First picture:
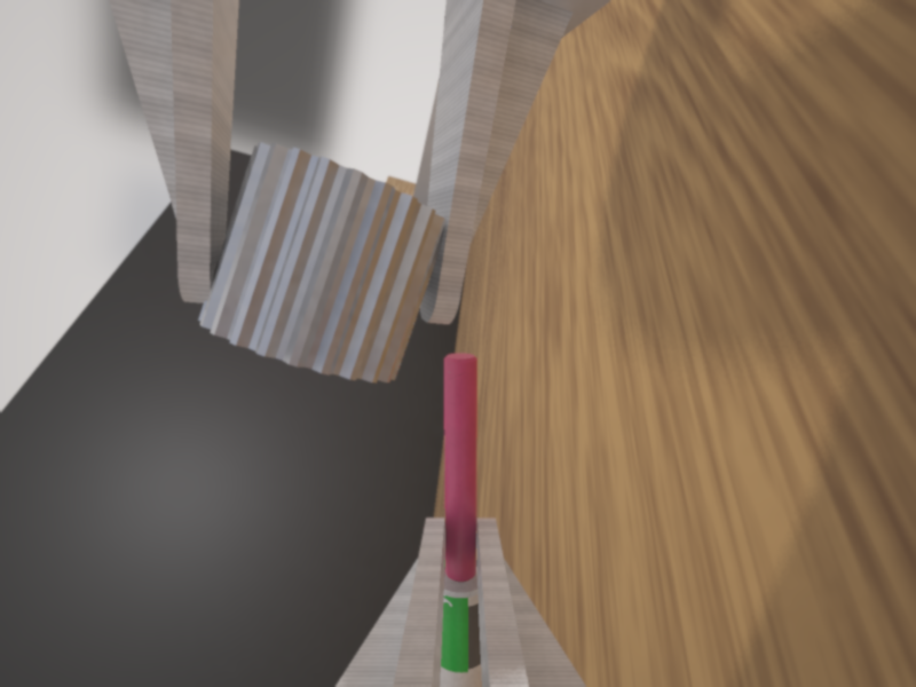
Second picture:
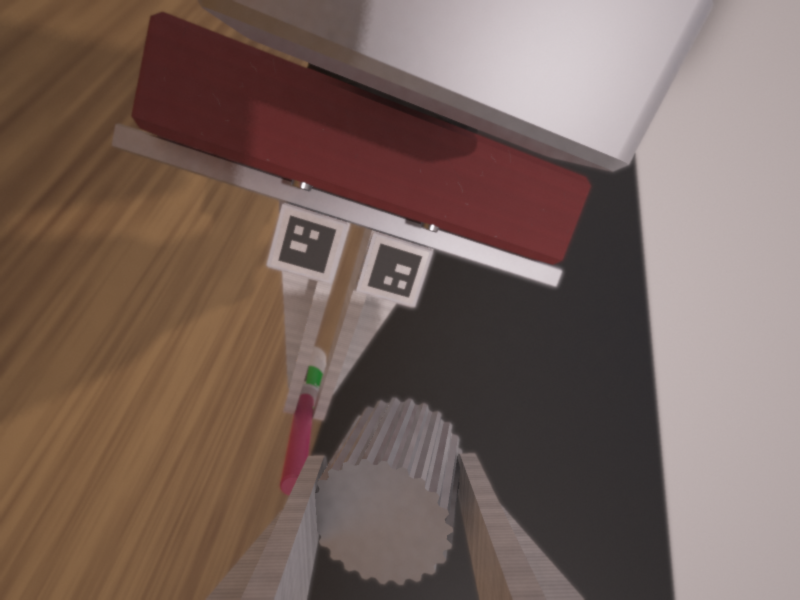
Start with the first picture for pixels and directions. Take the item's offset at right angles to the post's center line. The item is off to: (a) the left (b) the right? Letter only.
a
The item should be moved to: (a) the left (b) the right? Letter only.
b
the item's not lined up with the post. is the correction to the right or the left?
to the right
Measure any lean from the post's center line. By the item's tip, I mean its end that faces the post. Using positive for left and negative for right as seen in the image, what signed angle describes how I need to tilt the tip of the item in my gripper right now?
-20°
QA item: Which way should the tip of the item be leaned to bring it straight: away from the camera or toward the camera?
The tip should be leaned 4° away from the camera.
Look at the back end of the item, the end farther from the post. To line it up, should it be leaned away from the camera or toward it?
Toward it
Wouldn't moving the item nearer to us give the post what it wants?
No
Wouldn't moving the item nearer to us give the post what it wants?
No
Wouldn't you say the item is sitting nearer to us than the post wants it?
Yes
